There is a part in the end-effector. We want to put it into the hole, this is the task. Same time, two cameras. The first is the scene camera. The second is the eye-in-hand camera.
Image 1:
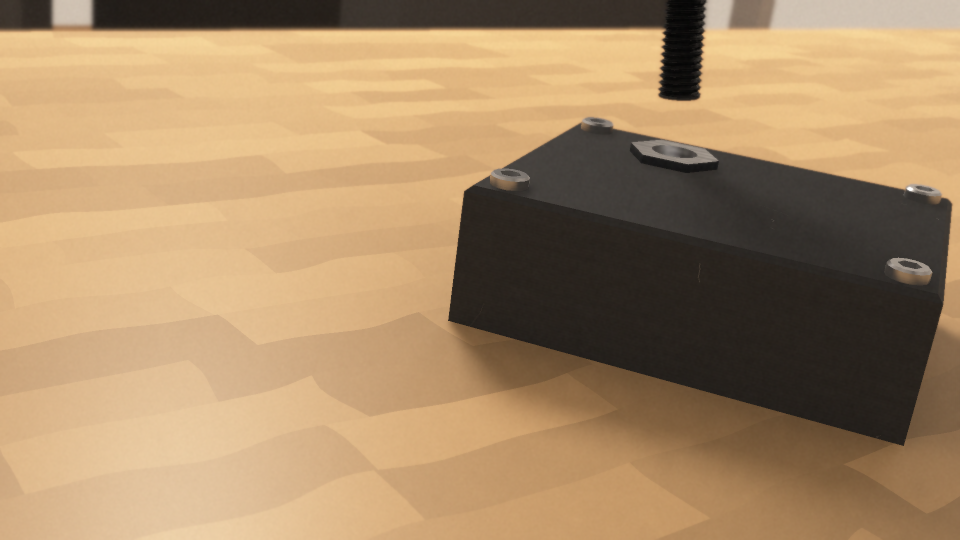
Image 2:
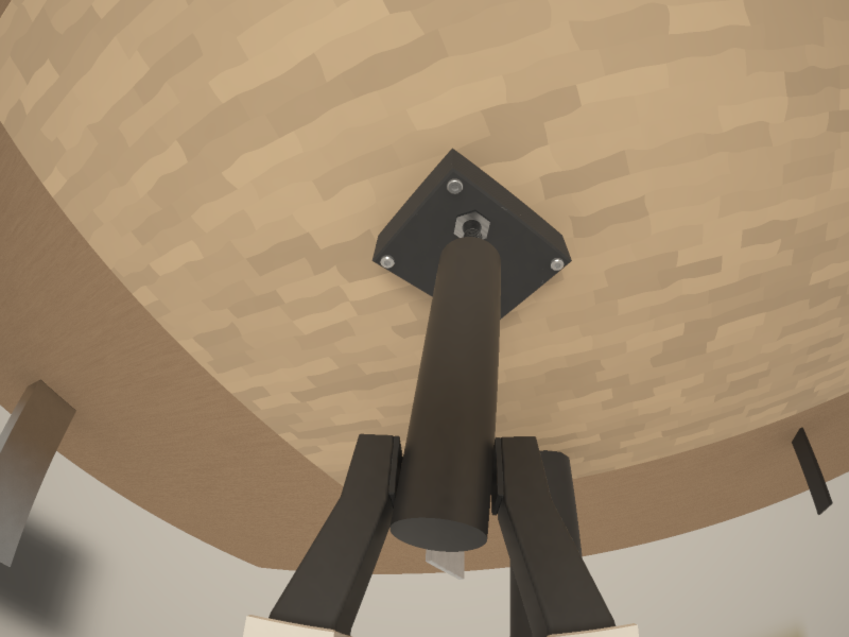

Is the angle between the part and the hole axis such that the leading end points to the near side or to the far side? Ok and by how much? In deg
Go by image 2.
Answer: far side, 4°

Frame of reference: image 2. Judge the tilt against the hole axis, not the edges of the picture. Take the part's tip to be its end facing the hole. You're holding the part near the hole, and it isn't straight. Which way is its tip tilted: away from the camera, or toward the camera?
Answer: away

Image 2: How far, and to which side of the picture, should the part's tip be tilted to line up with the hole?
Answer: 5° to the left

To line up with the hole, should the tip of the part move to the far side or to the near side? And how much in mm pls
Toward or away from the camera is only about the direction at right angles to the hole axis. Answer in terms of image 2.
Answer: far side, 1.9 mm

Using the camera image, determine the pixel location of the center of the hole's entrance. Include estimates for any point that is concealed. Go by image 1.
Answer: [674, 151]

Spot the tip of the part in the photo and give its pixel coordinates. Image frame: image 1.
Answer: [679, 97]

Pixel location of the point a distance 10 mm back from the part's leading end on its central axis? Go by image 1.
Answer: [683, 42]

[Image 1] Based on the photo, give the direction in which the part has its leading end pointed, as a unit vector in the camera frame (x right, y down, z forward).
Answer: [-0.02, 0.95, 0.32]

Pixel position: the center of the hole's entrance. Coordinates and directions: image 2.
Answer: [471, 227]

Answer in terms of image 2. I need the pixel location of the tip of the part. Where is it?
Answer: [472, 236]

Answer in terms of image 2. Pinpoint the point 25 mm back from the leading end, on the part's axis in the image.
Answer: [469, 270]

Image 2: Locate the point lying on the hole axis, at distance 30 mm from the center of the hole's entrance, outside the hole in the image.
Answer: [475, 270]

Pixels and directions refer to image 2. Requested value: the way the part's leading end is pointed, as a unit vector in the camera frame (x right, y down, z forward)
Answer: [0.14, -0.65, 0.75]

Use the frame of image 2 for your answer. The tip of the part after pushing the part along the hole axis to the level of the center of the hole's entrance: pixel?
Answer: [471, 224]

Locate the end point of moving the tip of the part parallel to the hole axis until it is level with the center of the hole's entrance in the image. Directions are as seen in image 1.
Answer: [669, 148]

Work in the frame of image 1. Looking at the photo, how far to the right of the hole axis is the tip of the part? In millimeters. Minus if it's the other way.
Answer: -1.0

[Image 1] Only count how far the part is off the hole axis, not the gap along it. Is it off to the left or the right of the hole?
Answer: left

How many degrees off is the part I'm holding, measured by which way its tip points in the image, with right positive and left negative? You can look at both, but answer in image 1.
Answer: 6°
